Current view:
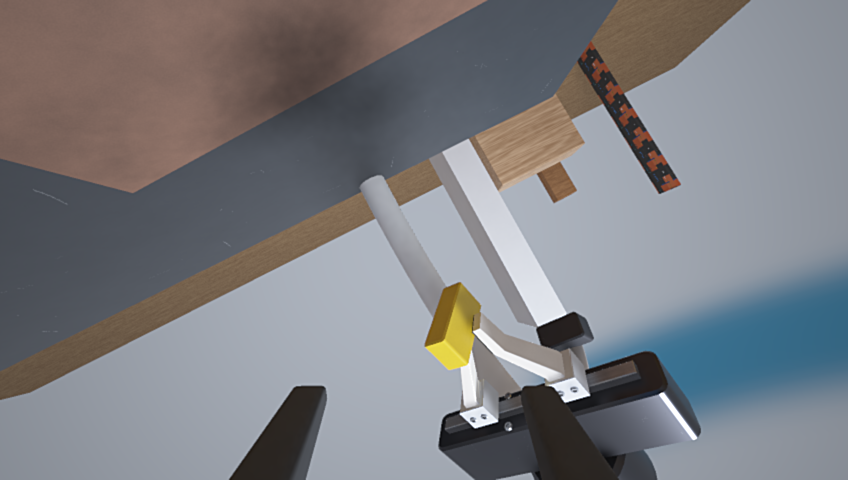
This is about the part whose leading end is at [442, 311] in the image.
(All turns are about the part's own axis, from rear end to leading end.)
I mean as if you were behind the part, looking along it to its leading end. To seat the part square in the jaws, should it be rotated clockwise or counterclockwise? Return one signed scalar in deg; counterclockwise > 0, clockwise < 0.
-7.5
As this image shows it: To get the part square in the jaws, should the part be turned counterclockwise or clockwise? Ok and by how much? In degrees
counterclockwise, 7.5°
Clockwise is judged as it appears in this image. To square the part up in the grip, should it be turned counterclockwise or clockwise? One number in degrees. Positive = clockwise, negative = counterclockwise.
-7.5
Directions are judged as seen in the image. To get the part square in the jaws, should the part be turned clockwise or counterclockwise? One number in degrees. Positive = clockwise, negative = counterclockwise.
-7.5
